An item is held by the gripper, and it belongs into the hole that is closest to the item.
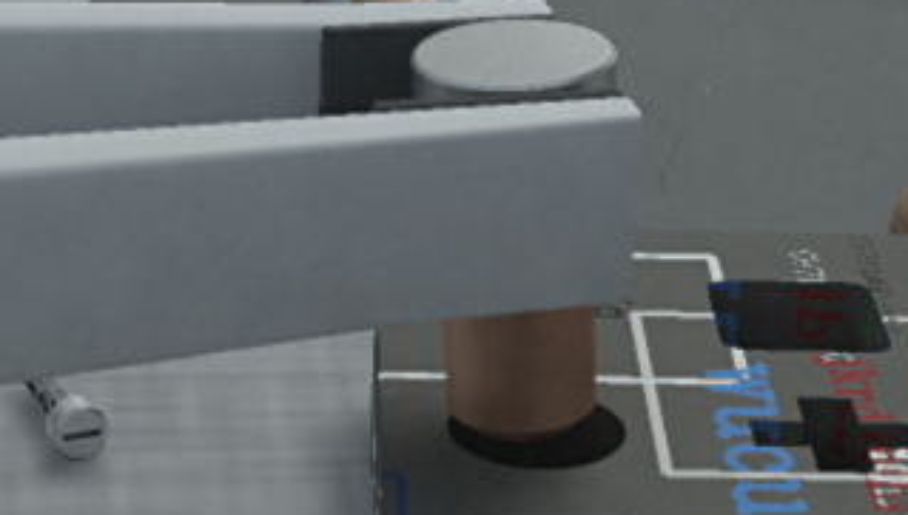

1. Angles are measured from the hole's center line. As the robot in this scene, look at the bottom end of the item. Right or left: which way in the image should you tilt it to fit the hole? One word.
left
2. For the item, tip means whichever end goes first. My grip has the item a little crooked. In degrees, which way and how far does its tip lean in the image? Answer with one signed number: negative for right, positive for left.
-4°
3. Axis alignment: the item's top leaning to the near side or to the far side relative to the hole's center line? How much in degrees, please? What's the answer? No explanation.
0 degrees
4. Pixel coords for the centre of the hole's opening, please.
(536, 428)
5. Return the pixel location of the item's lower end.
(521, 415)
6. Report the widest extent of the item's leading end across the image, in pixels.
115
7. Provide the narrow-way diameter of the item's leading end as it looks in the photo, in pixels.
50
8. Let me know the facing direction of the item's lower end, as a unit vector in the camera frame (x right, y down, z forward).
[0.04, 0.90, 0.44]
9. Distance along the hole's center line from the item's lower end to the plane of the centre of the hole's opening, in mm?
1.9 mm
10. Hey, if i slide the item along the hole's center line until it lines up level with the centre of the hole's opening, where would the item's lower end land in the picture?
(520, 429)
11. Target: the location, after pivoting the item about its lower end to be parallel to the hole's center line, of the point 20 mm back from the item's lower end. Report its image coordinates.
(529, 256)
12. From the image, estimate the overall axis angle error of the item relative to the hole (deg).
4
